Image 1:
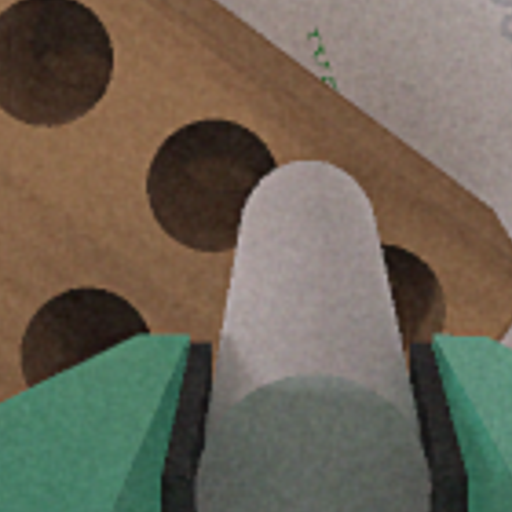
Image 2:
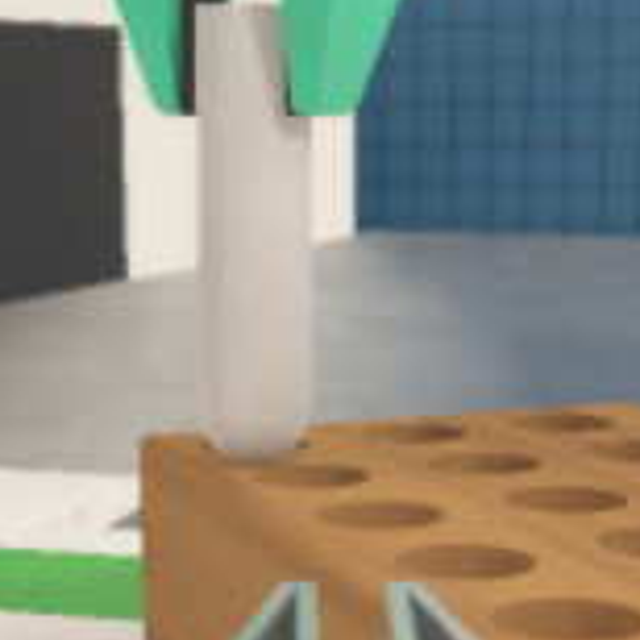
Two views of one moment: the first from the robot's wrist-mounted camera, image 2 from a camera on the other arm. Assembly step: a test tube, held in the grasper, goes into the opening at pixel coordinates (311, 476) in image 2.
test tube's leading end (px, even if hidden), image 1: (307, 210)
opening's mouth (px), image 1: (213, 185)
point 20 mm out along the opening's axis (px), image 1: (198, 235)
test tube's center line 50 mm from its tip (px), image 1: (311, 401)
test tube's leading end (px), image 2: (255, 462)
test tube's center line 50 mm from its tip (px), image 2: (254, 104)
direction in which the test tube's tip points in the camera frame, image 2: [0.00, 0.97, 0.23]
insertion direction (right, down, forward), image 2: [0.01, 0.97, 0.24]
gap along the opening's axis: 0.2 mm
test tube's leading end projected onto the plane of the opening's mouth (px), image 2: (255, 464)
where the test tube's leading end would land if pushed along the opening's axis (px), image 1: (307, 209)

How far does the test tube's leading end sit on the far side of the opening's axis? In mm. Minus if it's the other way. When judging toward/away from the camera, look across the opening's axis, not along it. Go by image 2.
9.2

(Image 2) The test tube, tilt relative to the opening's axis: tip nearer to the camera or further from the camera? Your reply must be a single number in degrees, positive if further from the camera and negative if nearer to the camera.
-0.5

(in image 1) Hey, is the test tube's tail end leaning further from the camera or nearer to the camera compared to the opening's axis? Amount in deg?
further, 0.7°

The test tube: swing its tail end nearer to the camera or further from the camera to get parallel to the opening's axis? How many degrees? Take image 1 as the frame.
nearer, 0.7°
